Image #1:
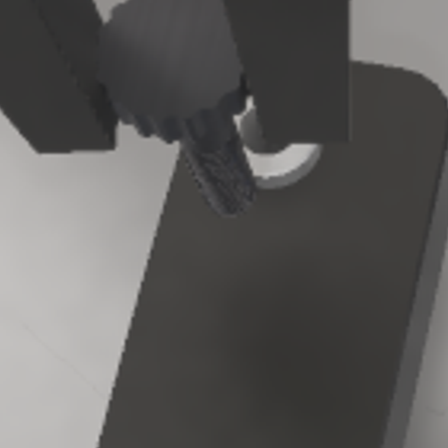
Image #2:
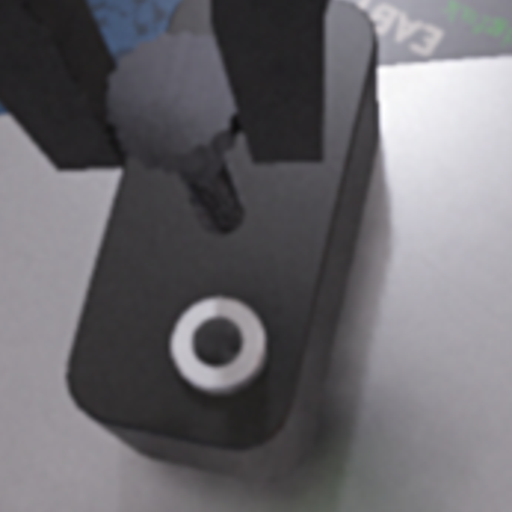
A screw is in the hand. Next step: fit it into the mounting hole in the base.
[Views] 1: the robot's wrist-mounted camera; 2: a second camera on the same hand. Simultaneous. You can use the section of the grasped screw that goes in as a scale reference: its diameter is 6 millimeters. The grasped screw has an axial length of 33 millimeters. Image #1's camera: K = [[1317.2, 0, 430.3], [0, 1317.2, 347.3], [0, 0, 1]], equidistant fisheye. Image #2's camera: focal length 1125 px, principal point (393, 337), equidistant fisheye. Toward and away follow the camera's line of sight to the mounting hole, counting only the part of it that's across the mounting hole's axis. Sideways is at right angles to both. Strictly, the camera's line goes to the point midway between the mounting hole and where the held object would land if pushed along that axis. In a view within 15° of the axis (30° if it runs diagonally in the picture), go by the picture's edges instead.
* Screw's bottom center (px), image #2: (222, 214)
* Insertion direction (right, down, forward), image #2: [0.01, 0.27, 0.96]
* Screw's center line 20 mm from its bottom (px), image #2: (194, 146)
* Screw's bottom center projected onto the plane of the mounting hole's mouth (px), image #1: (246, 232)
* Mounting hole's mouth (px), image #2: (216, 341)
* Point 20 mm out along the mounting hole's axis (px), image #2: (189, 296)
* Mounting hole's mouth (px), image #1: (268, 128)
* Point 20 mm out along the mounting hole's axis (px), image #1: (244, 45)
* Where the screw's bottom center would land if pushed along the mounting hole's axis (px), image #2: (235, 246)
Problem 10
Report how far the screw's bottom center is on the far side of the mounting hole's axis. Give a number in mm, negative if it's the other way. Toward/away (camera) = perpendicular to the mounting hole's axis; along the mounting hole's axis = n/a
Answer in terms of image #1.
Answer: -12
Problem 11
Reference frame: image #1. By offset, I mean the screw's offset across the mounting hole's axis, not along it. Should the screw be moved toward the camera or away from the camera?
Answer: away from the camera
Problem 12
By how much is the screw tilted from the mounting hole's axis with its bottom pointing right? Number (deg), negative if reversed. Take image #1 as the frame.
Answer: 0
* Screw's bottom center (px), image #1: (230, 192)
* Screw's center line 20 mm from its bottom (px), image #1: (198, 110)
